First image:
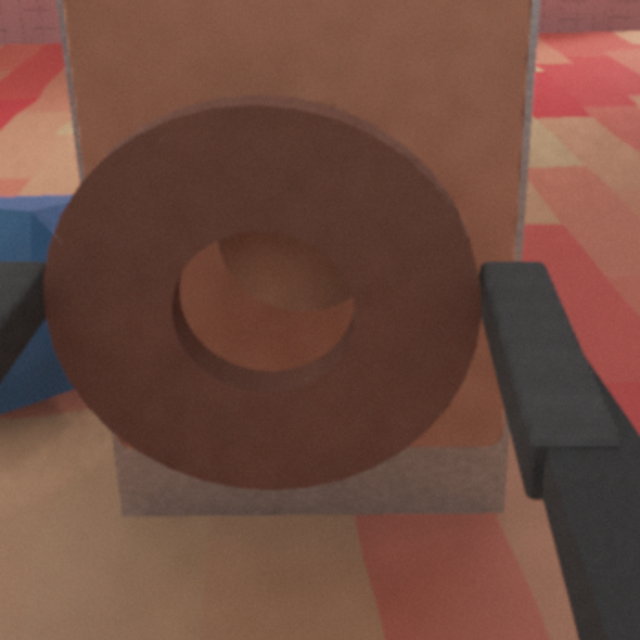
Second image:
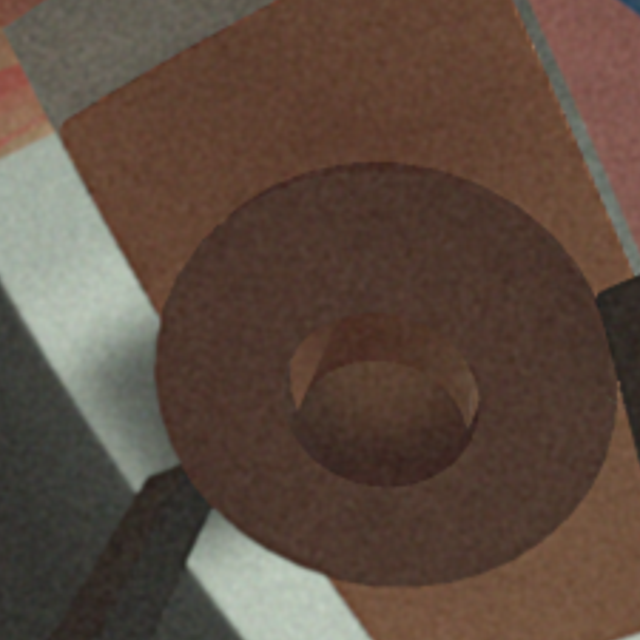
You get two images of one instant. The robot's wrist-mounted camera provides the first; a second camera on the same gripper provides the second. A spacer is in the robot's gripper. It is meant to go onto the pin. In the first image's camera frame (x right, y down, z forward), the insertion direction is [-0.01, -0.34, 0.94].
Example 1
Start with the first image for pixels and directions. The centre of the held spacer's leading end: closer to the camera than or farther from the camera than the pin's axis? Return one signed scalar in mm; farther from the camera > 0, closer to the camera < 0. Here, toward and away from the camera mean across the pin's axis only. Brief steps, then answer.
The first image: leading end at (267, 296), pin at (302, 237)
The second image: leading end at (384, 385), pin at (381, 439)
Let g be the gap along the axis, d the offset away from the first image's camera, and s the offset to the right in the first image
s ≈ -3.4 mm
In the first image it looks 8.6 mm out along the axis: 0.43 g + 0.9 d + 0.03 s = 8.6
In the second image it looks -6.6 mm out along the axis: 0.53 g - 0.74 d + 0.41 s = -6.6
Solving: g = 2.2 mm, d = 8.6 mm
Answer: 8.6

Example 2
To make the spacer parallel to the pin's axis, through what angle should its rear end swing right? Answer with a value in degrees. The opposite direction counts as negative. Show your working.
Leading end at (267, 296)
10 mm back along its center line: (258, 335)
If it were straight, that would be at (259, 335)
The difference has a component of 1.0 px left
At about 8.01 px/mm, that's 1.0 / 8.01 = 0.1 mm
Its rear end leans asin(0.1 / 10) = 1° that way, so its leading end points right
Answer: 1
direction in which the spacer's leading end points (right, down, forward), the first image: [0.00, -0.34, 0.94]
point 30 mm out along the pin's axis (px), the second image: (345, 584)
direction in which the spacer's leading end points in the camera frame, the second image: [0.00, -0.34, 0.94]
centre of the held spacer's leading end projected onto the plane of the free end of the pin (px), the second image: (386, 377)
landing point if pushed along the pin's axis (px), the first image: (269, 288)
